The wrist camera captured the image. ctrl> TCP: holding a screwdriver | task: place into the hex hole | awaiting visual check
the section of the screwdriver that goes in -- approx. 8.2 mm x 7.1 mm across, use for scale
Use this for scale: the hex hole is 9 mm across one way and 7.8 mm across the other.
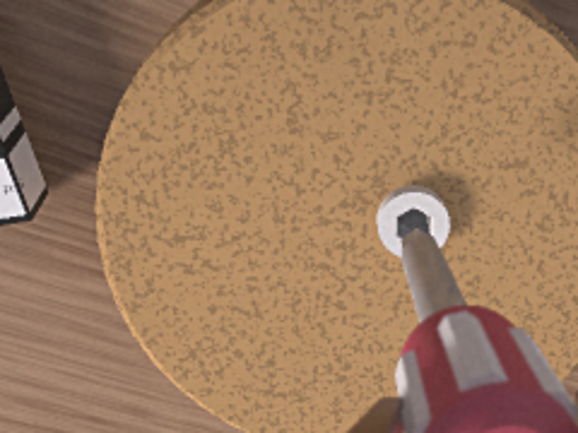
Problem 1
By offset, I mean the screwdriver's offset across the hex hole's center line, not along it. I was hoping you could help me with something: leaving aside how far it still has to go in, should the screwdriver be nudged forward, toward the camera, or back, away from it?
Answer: back

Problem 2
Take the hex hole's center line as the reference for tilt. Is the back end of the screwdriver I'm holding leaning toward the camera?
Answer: Yes.

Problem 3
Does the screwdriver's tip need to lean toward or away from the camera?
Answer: It needs to lean toward the camera.
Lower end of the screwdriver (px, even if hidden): (417, 247)
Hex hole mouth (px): (414, 226)
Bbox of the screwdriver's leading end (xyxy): [402, 231, 432, 262]
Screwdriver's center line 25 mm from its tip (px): (427, 273)
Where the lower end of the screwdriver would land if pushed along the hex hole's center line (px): (411, 214)
